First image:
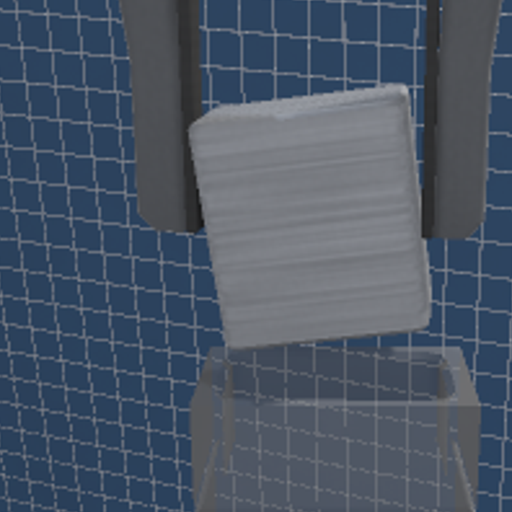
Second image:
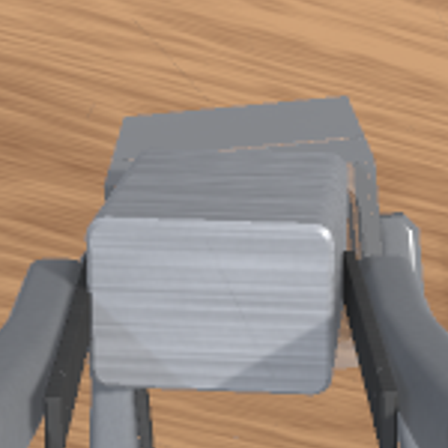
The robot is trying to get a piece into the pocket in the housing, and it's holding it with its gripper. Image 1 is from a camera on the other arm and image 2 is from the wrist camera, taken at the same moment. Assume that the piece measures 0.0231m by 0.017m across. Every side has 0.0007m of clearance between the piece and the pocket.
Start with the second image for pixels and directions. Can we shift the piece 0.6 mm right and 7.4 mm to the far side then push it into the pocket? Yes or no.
No. Swing the piece's tail end 8° right, pivoting on its leading end. Twist it 5° counterclockwise, as seen from its tail end. Then make that move, and guide it straight in.
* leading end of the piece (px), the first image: (333, 321)
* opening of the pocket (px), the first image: (335, 373)
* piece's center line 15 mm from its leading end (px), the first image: (314, 193)
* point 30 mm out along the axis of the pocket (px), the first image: (336, 97)
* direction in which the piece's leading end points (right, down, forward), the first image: [0.12, 0.92, 0.37]
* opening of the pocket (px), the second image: (249, 276)
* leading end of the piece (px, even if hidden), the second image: (241, 224)
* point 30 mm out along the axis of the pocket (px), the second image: (256, 377)
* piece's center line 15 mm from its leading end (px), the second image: (223, 272)
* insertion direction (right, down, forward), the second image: [-0.05, -0.23, 0.97]
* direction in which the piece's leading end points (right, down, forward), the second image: [0.08, -0.27, 0.96]
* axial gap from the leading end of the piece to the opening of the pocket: 4.2 mm
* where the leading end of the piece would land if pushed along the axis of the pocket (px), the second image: (240, 214)
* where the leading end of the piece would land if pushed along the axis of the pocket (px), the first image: (333, 356)
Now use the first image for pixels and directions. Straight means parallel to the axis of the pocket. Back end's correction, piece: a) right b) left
a
